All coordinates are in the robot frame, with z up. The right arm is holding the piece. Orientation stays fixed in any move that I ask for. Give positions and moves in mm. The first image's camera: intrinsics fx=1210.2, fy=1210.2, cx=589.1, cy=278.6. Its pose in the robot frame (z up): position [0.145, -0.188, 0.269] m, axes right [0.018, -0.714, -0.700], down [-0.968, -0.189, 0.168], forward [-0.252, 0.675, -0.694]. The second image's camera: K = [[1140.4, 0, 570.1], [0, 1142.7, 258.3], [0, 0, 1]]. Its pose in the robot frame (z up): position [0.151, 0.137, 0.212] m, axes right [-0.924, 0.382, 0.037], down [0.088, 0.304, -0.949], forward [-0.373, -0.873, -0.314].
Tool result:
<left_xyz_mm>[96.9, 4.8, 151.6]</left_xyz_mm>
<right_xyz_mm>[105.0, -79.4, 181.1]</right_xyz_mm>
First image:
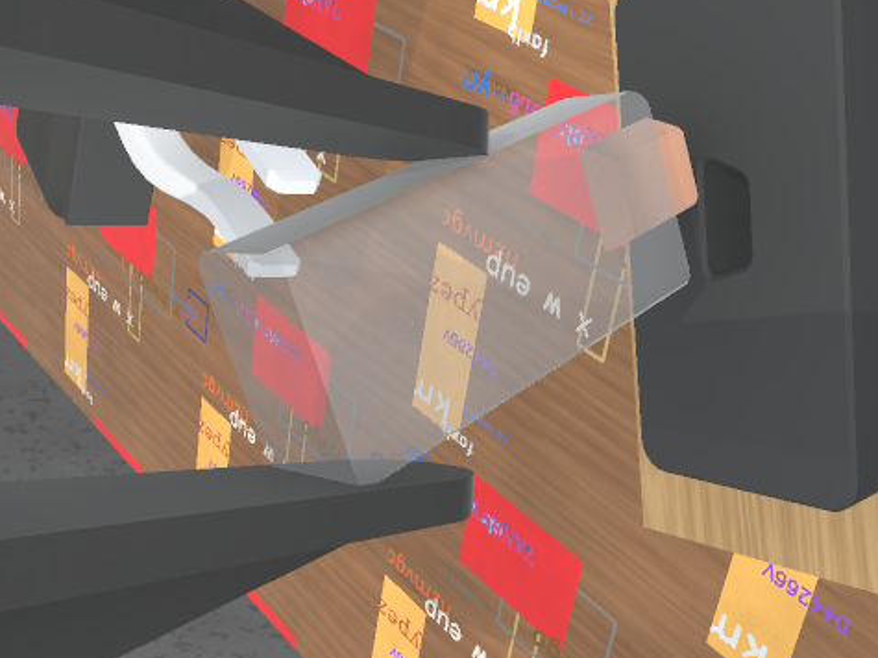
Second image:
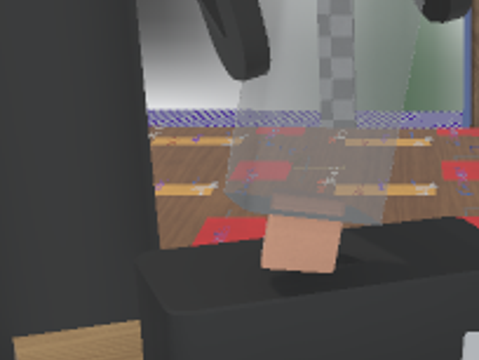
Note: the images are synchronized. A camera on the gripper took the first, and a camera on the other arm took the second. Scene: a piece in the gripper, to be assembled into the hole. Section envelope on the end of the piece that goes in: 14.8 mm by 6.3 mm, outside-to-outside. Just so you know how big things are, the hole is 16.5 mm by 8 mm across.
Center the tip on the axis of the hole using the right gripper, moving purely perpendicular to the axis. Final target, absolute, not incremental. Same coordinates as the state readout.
[98.1, -87.4, 181.1]
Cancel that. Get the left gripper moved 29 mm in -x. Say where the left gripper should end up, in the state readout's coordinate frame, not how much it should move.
[67.9, 4.8, 151.6]
